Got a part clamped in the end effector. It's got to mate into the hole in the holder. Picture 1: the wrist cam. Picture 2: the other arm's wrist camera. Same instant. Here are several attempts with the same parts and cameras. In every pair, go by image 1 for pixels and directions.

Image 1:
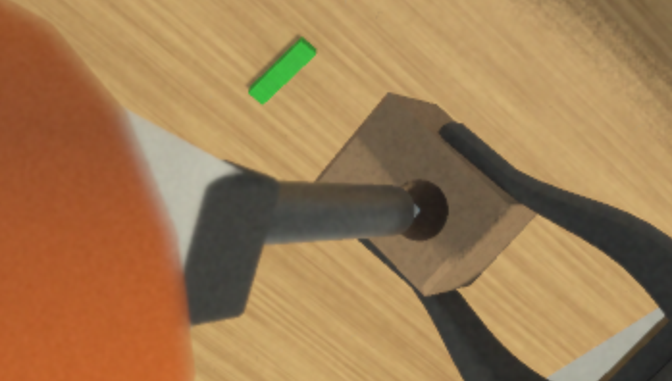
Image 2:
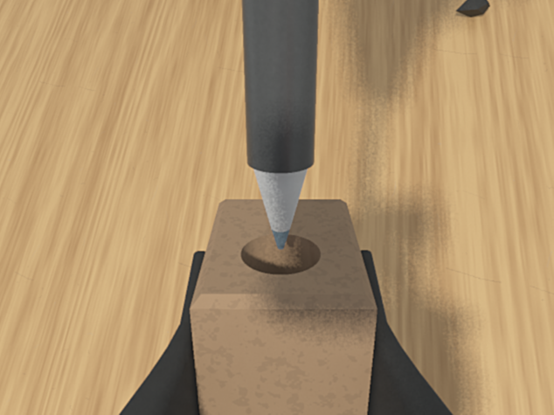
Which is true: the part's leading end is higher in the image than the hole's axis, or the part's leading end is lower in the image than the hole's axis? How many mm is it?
0.0 mm
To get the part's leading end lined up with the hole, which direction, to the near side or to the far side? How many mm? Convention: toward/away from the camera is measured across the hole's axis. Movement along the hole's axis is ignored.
0.0 mm
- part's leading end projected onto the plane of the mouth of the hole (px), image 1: (418, 210)
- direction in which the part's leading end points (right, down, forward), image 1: [0.48, 0.00, 0.88]

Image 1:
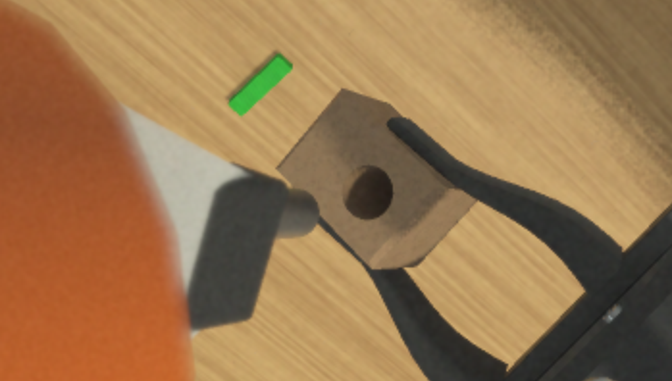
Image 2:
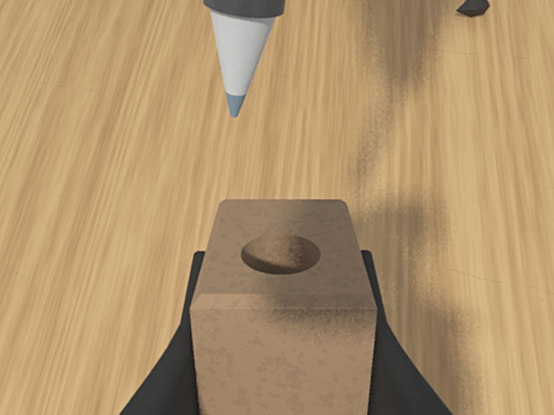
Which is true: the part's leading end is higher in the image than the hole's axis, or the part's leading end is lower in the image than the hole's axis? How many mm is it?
6.0 mm lower
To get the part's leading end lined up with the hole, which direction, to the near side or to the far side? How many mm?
3.2 mm to the near side
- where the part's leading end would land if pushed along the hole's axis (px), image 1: (352, 216)
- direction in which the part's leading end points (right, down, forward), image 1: [0.26, 0.01, 0.97]
